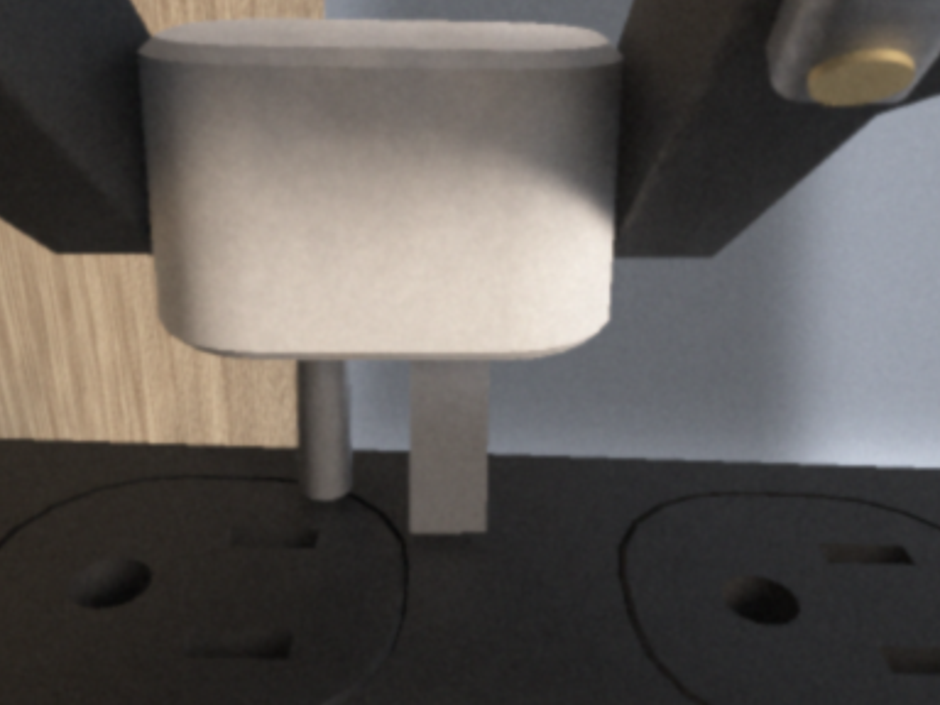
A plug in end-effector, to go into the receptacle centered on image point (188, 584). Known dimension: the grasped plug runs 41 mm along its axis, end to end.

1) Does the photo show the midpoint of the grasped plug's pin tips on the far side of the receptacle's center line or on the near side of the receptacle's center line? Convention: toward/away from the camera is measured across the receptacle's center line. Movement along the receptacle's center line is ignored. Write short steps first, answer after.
Tip at (391, 489), receptacle at (188, 584)
Gap along the axis ≈ 0.4 mm
Pushed straight in, it lands at (391, 493)
Its miss has a component of 77.4 px to the far side
Scale that way ≈ 7.07 px/mm
Offset = 77.4 / 7.07 = 10.9 mm
So: far side
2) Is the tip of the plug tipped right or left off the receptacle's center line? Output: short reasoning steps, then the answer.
Tip at (391, 489)
30 mm back along its center line: (388, 166)
If it were straight, that would be at (400, 166)
The difference has a component of 11.3 px left
At about 12.19 px/mm, that's 11.3 / 12.19 = 0.9 mm
Its back end leans asin(0.9 / 30) = 2° that way, so its tip points right
So: right
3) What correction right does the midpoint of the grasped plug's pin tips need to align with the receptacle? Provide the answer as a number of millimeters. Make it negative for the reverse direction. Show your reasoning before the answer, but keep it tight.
Tip at (391, 489), receptacle at (188, 584)
Gap along the axis ≈ 0.4 mm
Pushed straight in, it lands at (391, 493)
Its miss has a component of 201.8 px right
Scale that way ≈ 12.23 px/mm
Offset = 201.8 / 12.23 = 16.5 mm
So: -16.5
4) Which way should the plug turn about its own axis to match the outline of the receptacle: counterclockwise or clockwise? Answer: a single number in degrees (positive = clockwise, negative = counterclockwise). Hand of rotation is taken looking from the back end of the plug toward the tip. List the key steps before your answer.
Across its tip, its midline runs from (300, 490) to (482, 488)
Matched to the receptacle, that would run from (300, 489) to (482, 489)
So it's rolled about 1° counterclockwise
So: 1
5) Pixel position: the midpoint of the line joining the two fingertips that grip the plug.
(391, 170)
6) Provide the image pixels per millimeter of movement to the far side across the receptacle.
8.5
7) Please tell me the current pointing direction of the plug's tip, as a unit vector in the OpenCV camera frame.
[-0.02, 0.96, 0.27]
